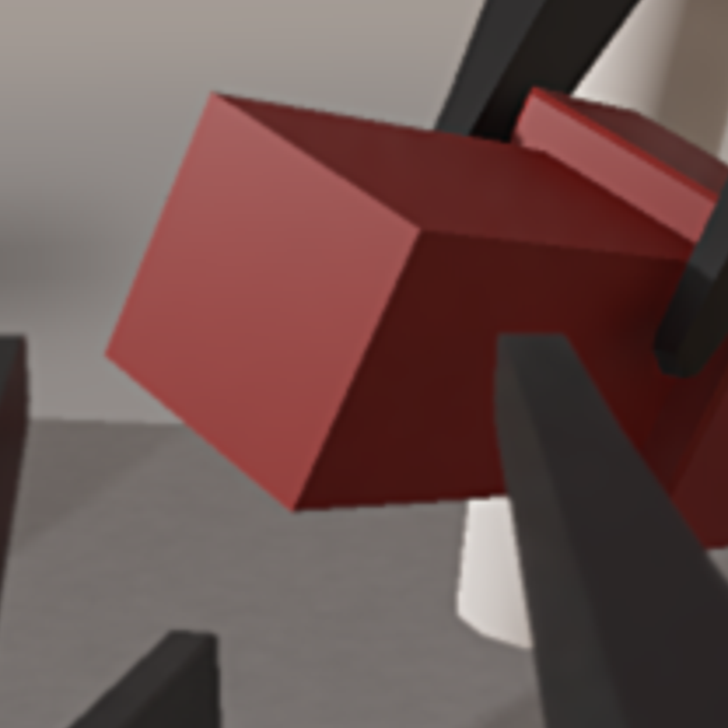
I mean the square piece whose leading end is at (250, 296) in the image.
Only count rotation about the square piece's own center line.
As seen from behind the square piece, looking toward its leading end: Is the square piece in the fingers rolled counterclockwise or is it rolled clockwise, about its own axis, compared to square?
Counterclockwise
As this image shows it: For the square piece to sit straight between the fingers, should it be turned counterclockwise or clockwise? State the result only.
Counterclockwise
